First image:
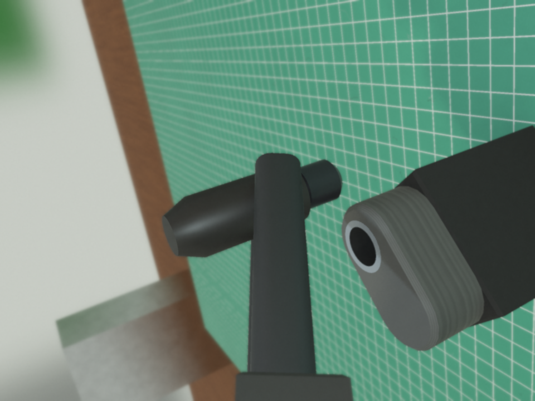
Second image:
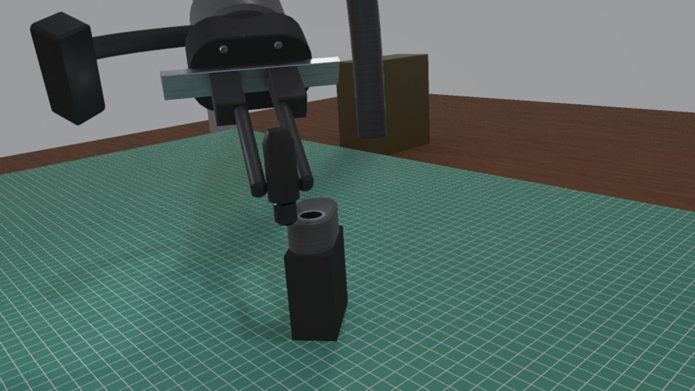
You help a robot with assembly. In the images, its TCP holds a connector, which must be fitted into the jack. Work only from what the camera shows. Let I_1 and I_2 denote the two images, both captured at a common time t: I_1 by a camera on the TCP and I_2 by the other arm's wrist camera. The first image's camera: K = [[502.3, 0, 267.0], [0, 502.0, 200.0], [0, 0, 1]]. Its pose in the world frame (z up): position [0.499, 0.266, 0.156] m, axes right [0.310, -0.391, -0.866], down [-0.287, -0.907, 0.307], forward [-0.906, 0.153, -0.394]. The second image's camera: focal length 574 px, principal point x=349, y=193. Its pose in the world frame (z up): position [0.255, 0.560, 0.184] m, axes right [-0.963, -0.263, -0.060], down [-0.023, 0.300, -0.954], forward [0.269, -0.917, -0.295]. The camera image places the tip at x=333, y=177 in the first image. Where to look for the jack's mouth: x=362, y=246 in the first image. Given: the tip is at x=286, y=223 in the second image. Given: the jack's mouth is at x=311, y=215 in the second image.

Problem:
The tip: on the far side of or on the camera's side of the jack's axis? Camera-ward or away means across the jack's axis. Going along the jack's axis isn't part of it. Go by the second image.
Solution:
Camera's side
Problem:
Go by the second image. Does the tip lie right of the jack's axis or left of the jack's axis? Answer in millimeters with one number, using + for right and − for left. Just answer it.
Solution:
-14
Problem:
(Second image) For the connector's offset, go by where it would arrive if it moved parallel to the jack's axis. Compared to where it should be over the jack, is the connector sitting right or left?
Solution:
left
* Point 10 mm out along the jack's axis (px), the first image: x=335, y=258
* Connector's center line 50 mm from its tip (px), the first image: x=176, y=233
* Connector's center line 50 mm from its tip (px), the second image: x=277, y=132
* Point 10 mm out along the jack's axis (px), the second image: x=309, y=198
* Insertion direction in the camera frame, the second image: [0.06, 0.95, 0.30]
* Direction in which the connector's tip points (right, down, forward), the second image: [0.06, 0.95, 0.30]
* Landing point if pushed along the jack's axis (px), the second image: x=286, y=228
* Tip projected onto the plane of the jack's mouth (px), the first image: x=341, y=174
